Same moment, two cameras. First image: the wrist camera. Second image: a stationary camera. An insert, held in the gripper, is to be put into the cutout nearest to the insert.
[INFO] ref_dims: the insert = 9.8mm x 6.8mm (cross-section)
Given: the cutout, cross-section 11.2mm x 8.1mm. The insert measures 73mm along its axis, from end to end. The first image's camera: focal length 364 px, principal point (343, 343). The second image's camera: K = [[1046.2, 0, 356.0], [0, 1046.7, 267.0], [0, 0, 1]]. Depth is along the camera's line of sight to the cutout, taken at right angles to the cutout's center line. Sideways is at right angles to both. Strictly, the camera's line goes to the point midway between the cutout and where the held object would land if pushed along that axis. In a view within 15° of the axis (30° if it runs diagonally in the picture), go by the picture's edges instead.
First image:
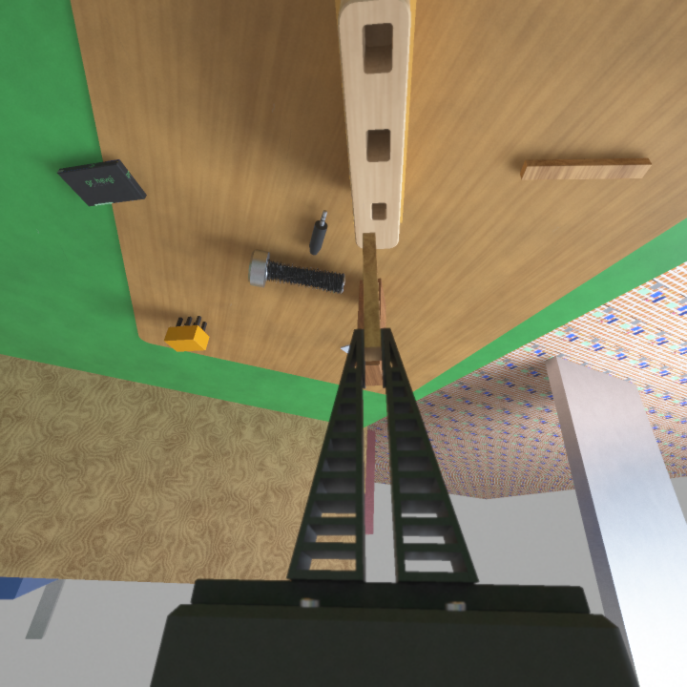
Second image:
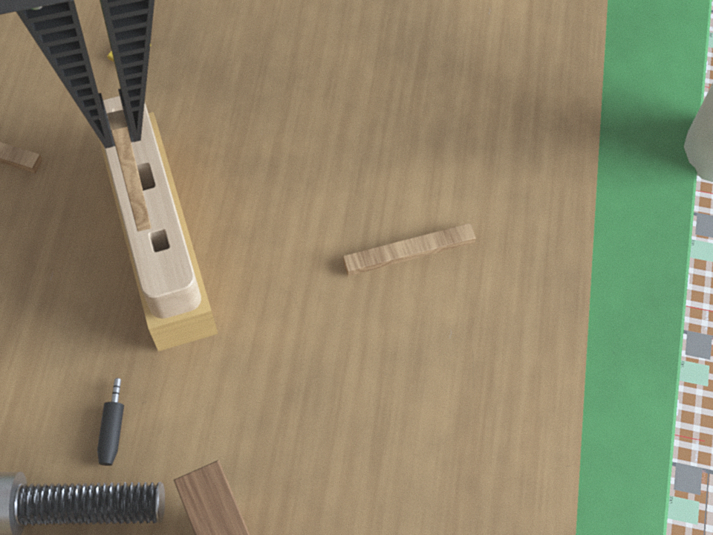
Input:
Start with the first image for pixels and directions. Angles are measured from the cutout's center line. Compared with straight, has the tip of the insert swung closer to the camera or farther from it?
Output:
farther
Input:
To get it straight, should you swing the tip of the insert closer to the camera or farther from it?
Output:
closer
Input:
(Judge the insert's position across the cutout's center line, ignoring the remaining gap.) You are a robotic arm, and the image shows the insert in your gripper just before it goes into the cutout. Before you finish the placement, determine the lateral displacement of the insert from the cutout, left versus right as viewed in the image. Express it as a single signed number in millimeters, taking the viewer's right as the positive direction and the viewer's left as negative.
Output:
-5 mm
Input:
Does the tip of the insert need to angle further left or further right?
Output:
Further right
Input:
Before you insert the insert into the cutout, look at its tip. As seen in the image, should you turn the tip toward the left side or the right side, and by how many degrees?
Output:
The right side, 3 degrees
